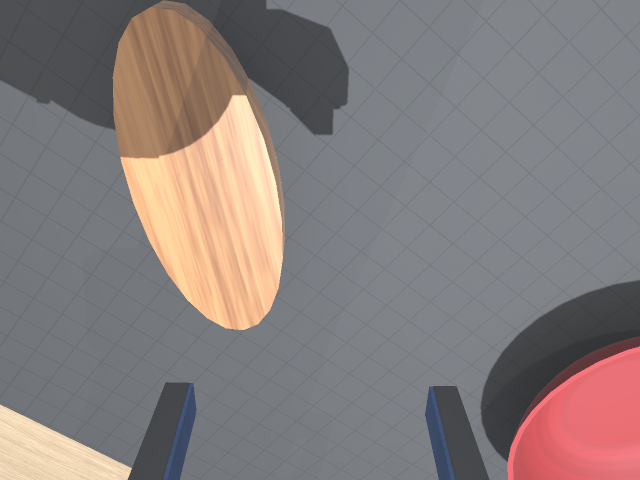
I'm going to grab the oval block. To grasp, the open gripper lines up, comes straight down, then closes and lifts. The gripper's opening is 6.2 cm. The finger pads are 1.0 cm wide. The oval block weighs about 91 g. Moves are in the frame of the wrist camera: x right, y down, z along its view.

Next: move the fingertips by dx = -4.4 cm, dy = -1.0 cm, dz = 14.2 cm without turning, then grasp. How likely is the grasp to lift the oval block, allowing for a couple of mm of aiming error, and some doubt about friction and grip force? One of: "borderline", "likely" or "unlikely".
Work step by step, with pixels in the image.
Open fingertips: [170, 302] and [290, 304]
Their height above the table: 0.6 cm
Way in: clear.
The fingers overlap it by 1.4 cm from their tips.
They meet a corner or a slope.
That's too steep for friction to hold.
Answer: unlikely
